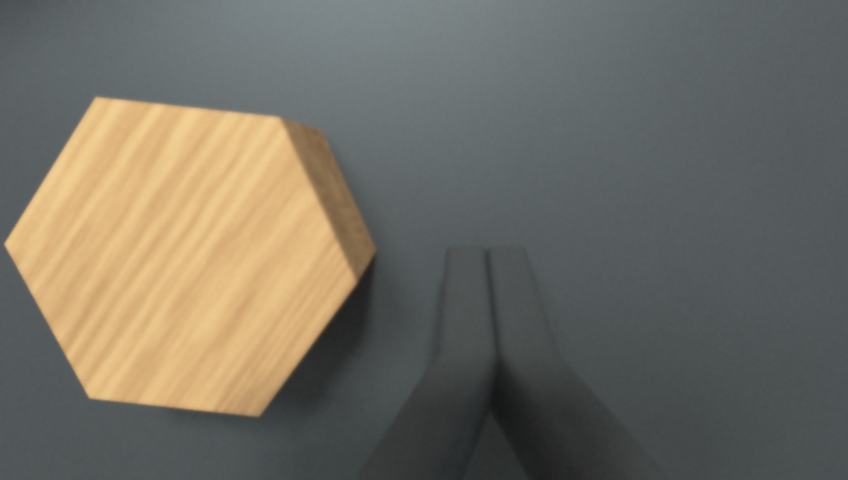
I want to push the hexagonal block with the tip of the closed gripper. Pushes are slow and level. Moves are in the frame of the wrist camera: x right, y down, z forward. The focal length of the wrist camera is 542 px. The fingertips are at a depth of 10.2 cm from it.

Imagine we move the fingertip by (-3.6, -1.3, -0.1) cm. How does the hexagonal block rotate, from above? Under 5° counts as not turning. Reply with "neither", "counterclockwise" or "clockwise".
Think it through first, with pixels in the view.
The push goes from (483, 281) to (291, 212).
In the view, it goes mostly left.
The center of mass is at (219, 247). Projected to the push's height, it's at (229, 243).
The push's line passes above the center of mass.
Pushing left, above the center of mass, turns it counterclockwise.
Answer: counterclockwise

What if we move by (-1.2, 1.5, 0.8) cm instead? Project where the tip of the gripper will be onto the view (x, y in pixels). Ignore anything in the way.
(421, 352)

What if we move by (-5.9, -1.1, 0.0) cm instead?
(170, 225)

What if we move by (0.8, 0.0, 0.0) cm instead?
(523, 281)

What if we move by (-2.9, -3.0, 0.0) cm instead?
(329, 121)
